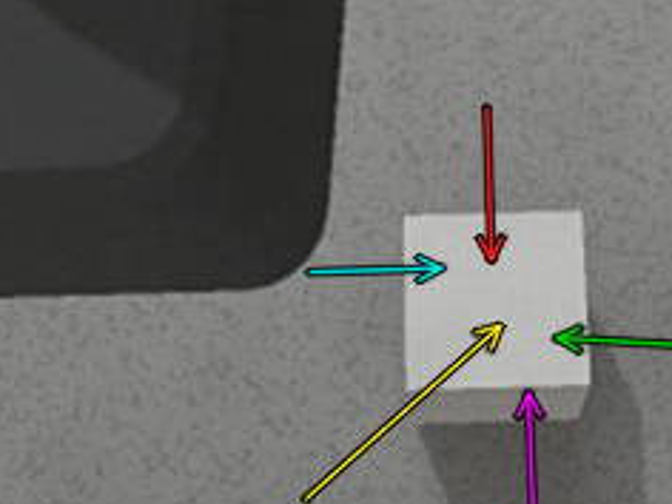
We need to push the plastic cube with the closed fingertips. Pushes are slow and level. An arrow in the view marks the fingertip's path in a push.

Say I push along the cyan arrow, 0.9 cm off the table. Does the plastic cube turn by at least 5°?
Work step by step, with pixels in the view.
The push goes from [309, 272] to [441, 268].
In the view, it goes mostly right.
The center of mass is at [495, 322]. Projected to the push's height, it's at [494, 330].
The push's line passes above the center of mass.
Pushing right, above the center of mass, turns it clockwise.
Answer: Yes.
